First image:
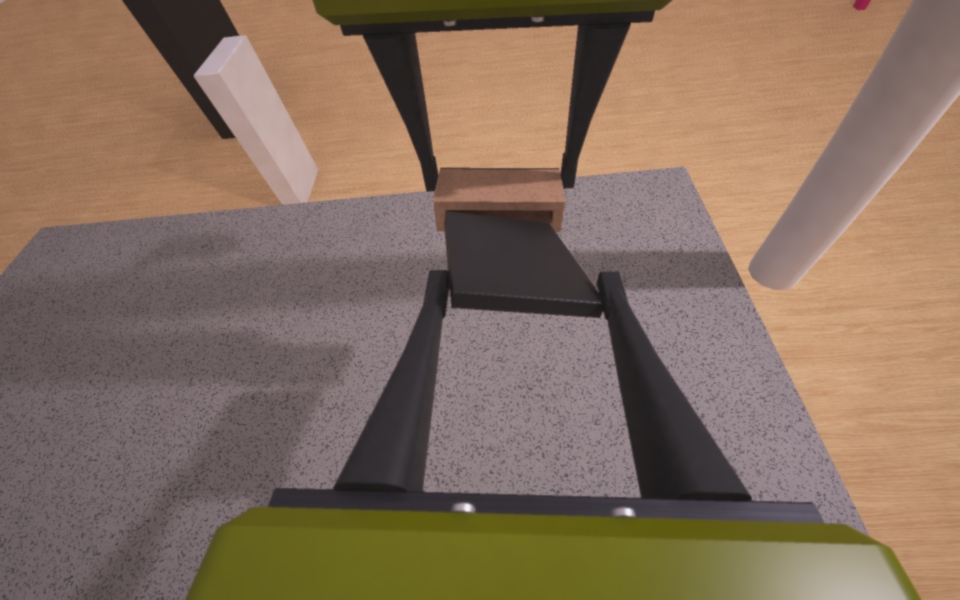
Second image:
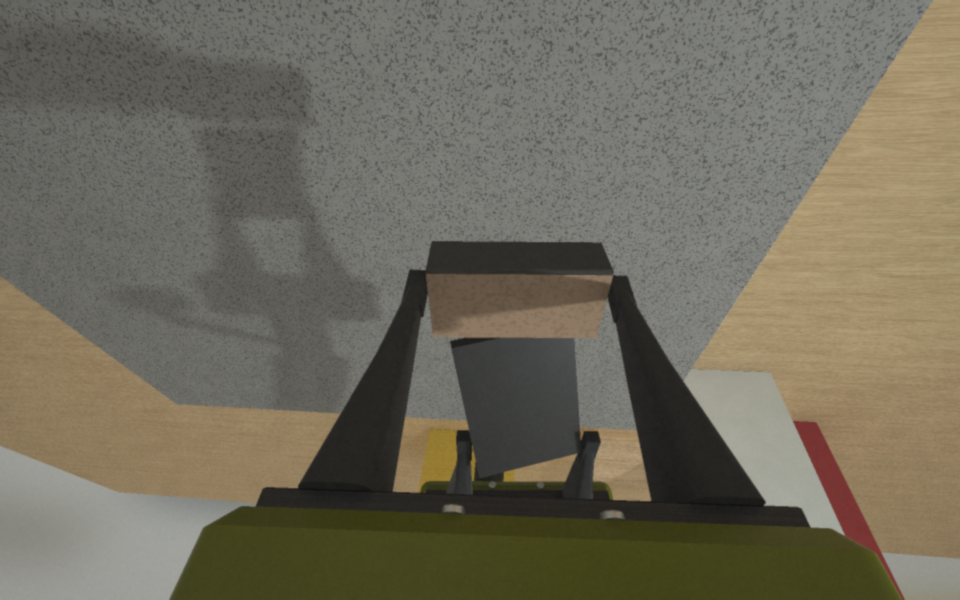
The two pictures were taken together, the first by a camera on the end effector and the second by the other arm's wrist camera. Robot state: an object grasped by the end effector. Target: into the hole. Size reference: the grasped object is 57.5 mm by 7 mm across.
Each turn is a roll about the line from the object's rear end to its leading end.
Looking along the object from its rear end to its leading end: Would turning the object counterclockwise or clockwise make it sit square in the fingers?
counterclockwise

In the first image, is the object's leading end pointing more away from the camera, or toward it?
away
